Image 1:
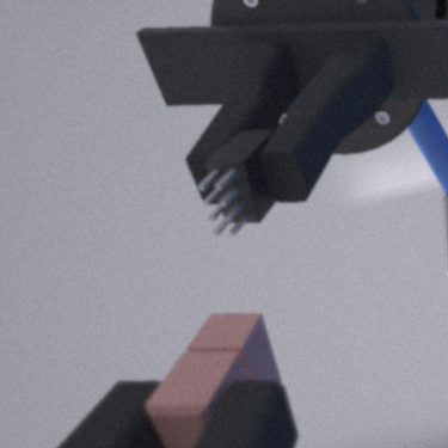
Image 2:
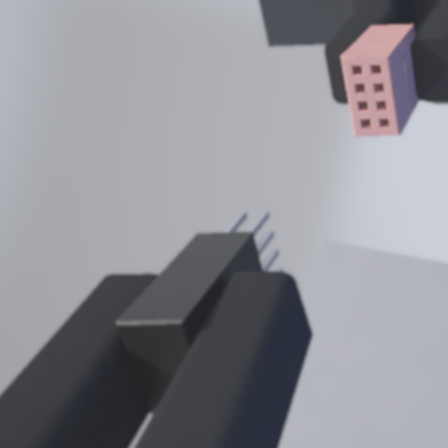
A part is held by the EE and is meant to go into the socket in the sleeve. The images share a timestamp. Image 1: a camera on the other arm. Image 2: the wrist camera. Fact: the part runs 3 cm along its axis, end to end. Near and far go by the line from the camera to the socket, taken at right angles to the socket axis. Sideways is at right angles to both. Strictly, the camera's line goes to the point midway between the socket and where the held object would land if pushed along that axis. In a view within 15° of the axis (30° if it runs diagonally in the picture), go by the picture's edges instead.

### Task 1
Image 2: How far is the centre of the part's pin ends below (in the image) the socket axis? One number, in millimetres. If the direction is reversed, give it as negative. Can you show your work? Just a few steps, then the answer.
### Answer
Tip at (262, 242), socket at (371, 97)
Gap along the axis ≈ 27.1 mm
Pushed straight in, it lands at (316, 169)
Its miss has a component of 72.6 px toward the bottom of the picture
Scale that way ≈ 4.89 px/mm
Offset = 72.6 / 4.89 = 14.8 mm
Final answer: +14.8

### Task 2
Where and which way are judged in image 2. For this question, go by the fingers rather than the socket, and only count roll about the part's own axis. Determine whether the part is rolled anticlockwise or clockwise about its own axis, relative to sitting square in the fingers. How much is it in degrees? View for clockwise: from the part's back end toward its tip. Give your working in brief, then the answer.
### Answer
Across its tip, its midline runs from (248, 243) to (276, 242)
Square in the fingers, that would run from (248, 242) to (276, 242)
So it's rolled about 1° anticlockwise
Final answer: Anticlockwise, 1°
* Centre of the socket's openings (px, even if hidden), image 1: (248, 347)
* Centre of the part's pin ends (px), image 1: (216, 211)
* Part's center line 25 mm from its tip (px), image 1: (259, 166)
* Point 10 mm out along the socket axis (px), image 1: (267, 315)
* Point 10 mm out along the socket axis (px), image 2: (356, 116)
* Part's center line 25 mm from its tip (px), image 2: (185, 346)
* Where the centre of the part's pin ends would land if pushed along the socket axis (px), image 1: (151, 281)

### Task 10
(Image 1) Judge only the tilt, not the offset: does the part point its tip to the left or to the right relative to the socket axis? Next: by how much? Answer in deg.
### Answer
0°
